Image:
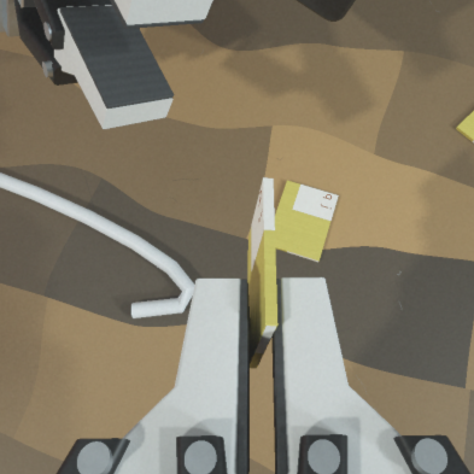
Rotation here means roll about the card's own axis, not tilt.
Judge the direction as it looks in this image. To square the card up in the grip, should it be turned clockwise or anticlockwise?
anticlockwise
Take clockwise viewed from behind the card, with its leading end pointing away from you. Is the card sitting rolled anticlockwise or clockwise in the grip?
clockwise
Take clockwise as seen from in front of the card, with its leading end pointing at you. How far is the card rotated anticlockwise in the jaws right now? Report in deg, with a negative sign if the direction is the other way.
9
